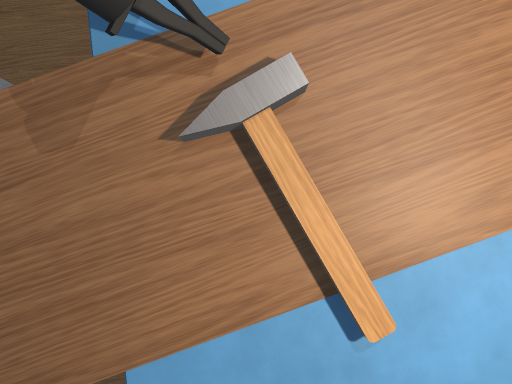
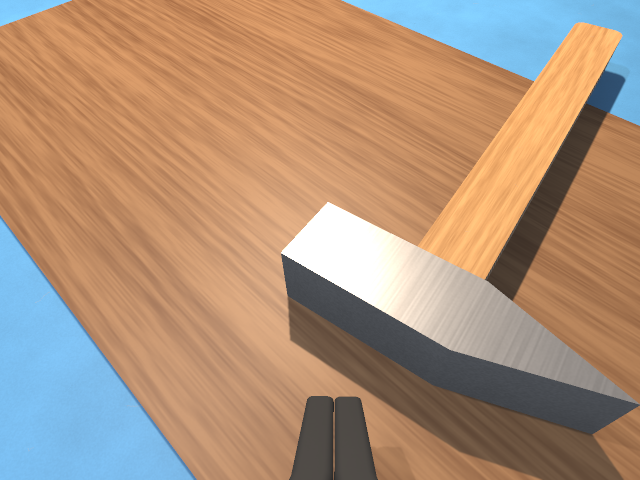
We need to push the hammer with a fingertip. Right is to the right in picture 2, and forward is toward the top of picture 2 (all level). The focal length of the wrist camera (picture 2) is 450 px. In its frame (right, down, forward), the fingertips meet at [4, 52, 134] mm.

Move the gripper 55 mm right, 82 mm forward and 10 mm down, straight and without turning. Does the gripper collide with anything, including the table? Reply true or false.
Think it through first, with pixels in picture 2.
Path of the gripper's tip: [334, 413] to [459, 222]
Height above the table: 25 mm to 15 mm
After 30 mm, a finger hits the hammer at [404, 328].
Answer: true

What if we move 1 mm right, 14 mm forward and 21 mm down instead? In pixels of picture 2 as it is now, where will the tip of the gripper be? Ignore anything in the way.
[334, 392]

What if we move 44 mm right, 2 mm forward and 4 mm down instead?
[477, 410]
